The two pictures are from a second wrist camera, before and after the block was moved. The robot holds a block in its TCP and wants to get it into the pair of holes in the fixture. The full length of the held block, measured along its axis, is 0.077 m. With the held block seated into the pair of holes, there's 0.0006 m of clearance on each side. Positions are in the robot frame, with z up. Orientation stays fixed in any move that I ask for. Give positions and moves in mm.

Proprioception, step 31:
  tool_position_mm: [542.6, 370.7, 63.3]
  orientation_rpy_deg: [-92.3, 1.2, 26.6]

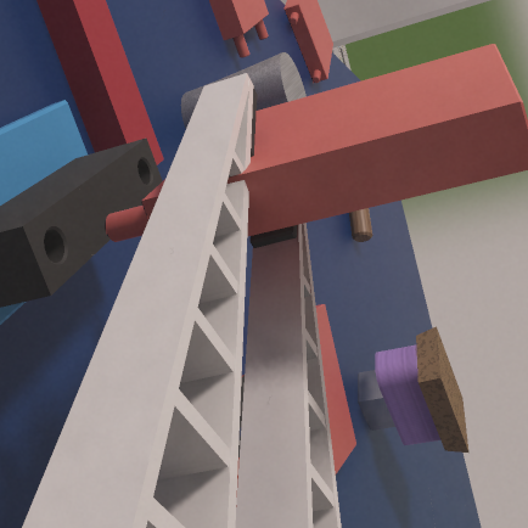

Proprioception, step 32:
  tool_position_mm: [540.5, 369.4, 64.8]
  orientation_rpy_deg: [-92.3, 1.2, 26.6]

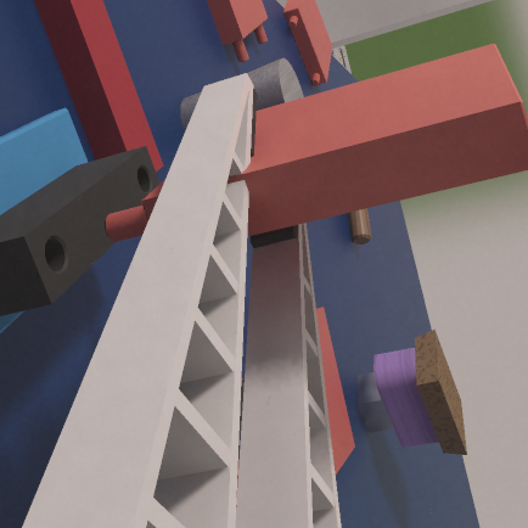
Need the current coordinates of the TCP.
[540.5, 369.4, 64.8]

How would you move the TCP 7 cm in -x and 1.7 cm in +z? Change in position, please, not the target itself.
[-70.0, 0.0, 17.0]

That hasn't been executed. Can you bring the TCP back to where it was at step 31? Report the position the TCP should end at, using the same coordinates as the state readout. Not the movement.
[542.6, 370.7, 63.3]
